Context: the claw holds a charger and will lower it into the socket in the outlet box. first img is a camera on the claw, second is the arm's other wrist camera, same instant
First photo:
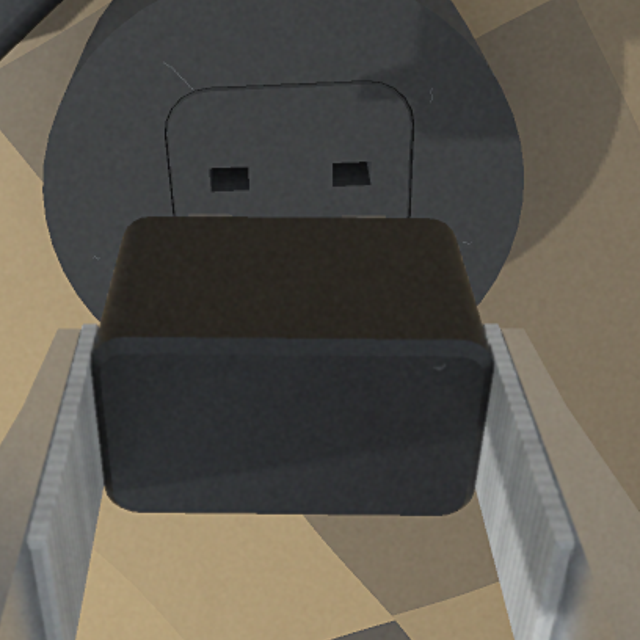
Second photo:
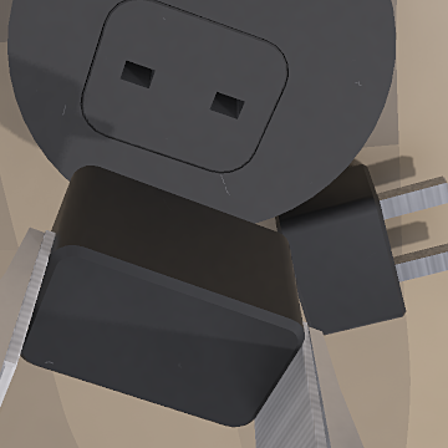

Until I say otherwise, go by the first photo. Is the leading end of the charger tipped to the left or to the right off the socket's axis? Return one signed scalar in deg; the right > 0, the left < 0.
1
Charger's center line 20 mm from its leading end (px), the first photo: [287, 301]
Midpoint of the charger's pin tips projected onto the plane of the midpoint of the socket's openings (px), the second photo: [173, 128]

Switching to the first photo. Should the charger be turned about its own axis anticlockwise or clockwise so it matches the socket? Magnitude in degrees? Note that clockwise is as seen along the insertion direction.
3° anticlockwise

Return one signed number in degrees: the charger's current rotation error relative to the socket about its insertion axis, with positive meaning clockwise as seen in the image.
3
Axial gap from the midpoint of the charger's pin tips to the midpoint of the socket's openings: 35 mm
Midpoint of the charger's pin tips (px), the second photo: [167, 200]
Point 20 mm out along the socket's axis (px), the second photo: [180, 126]
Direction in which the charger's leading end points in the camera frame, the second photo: [0.04, -0.54, 0.84]
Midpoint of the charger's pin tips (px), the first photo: [286, 225]
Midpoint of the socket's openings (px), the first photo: [290, 176]

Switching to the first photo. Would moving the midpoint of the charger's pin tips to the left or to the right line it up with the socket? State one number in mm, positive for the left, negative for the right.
-1
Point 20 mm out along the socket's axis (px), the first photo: [293, 231]

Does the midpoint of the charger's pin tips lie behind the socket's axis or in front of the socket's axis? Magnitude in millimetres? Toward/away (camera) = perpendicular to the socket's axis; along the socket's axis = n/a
10 mm in front

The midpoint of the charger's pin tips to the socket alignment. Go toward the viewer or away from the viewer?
Away
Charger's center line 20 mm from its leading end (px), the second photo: [164, 254]
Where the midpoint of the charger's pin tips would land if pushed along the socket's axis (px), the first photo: [281, 127]
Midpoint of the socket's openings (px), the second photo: [182, 90]

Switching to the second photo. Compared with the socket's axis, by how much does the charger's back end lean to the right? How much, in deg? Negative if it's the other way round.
1
